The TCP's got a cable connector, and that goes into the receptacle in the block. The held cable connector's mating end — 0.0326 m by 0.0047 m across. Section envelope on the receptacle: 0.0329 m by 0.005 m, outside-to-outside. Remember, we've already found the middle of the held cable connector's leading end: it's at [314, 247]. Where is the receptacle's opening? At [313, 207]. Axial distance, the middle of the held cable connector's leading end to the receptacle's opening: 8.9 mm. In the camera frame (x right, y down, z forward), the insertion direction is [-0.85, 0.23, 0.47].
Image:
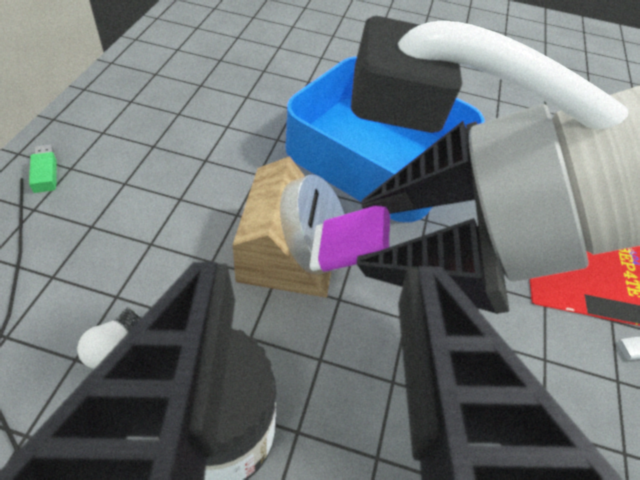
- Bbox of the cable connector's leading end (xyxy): [309, 225, 319, 271]
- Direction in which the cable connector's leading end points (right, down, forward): [-0.88, 0.23, 0.43]
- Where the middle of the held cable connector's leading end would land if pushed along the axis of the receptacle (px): [301, 251]
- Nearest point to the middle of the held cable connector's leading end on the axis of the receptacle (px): [325, 204]
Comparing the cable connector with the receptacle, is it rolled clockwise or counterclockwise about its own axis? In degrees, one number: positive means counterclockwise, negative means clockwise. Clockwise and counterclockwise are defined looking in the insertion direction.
0
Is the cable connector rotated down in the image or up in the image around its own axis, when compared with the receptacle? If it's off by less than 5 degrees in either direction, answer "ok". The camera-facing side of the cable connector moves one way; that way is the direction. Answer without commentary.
ok
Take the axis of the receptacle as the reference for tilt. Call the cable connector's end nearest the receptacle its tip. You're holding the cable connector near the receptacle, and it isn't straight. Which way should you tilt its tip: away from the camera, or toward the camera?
away
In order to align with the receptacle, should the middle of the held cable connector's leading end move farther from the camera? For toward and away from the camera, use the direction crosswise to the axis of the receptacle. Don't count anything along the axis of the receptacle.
Yes
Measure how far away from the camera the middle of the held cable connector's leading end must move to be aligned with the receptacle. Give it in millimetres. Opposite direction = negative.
28.9
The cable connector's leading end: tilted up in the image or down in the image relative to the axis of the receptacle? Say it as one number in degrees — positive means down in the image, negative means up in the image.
0
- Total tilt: 3 degrees
